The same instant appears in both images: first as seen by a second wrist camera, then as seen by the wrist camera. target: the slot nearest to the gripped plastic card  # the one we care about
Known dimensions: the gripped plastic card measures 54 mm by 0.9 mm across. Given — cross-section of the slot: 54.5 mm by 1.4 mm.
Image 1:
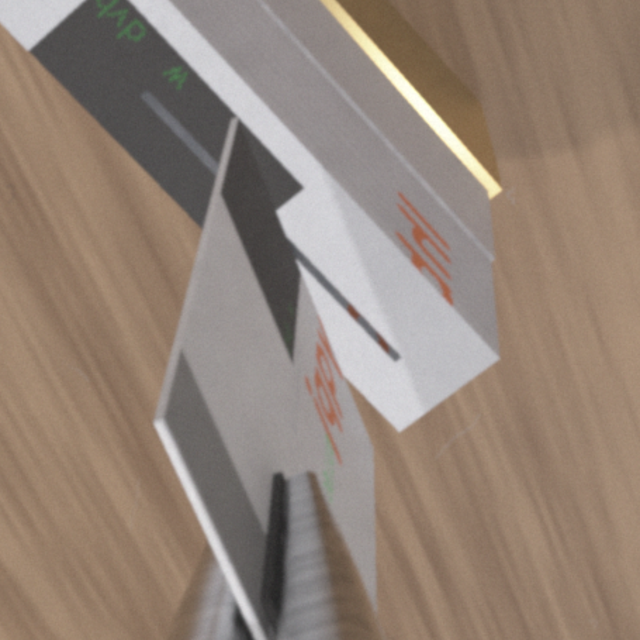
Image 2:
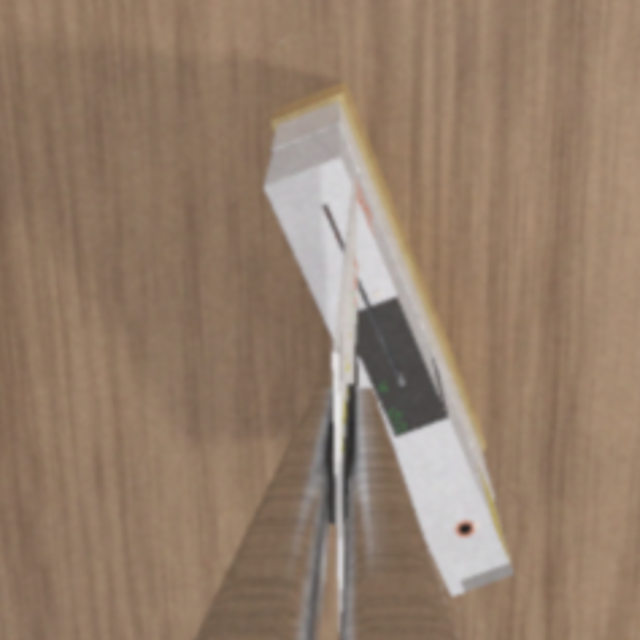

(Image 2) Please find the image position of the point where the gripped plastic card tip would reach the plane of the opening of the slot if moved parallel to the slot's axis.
x=354, y=273
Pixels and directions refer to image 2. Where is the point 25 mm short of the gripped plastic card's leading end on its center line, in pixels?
x=352, y=331
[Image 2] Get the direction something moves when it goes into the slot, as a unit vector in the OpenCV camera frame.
[-0.08, -0.36, 0.93]
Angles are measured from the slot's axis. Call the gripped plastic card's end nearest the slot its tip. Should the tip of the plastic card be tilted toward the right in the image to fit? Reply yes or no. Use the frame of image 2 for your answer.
no
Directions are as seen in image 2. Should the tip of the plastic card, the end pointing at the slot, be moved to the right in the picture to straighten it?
No
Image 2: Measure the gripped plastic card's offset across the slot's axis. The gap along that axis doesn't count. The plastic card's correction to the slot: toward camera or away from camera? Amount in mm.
Away from camera, 7.1 mm.
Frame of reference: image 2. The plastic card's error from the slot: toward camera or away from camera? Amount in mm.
Toward camera, 7.1 mm.
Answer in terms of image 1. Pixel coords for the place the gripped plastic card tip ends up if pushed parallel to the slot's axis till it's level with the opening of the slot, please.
x=309, y=268
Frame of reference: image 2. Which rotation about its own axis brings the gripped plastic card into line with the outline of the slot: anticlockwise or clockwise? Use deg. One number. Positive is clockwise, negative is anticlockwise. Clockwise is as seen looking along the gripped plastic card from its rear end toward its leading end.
-21
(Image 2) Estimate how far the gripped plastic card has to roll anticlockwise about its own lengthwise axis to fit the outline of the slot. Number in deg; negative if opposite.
21
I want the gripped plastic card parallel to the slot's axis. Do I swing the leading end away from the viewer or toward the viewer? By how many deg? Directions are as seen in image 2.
1° away
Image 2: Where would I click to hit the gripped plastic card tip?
x=355, y=285
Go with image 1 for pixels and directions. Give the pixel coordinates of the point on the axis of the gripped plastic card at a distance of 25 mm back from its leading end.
x=299, y=369
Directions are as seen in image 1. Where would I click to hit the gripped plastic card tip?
x=305, y=290
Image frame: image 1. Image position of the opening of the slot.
x=276, y=231
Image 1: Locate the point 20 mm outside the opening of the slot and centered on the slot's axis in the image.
x=262, y=291
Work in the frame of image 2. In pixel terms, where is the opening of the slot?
x=365, y=298
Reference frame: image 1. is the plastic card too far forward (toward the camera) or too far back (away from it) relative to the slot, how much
too far back, 4.6 mm
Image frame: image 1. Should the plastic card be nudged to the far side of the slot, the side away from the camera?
No
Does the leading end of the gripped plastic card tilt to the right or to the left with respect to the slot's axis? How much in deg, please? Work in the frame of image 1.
2° left
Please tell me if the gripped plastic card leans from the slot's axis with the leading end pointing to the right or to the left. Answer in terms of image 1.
left
